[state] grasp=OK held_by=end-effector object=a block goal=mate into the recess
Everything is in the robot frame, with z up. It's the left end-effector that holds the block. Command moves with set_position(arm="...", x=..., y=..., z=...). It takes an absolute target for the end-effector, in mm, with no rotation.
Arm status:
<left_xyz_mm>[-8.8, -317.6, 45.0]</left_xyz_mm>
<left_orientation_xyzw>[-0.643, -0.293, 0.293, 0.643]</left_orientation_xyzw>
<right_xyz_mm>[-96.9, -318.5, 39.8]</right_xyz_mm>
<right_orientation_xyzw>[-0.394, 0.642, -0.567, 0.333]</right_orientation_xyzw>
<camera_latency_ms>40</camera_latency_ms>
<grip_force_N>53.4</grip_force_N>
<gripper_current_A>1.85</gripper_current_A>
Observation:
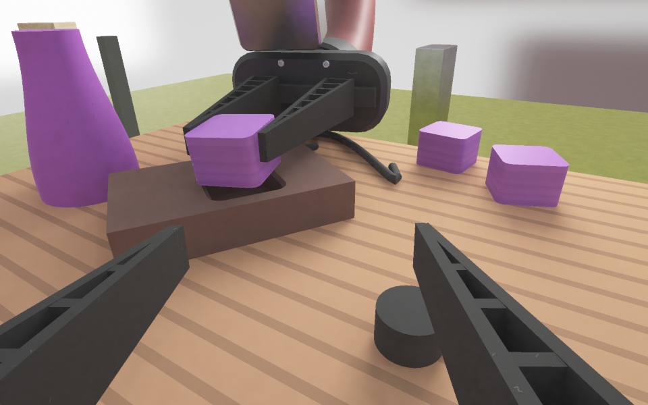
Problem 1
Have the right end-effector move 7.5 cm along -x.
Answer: set_position(arm="right", x=-171.9, y=-318.5, z=39.8)
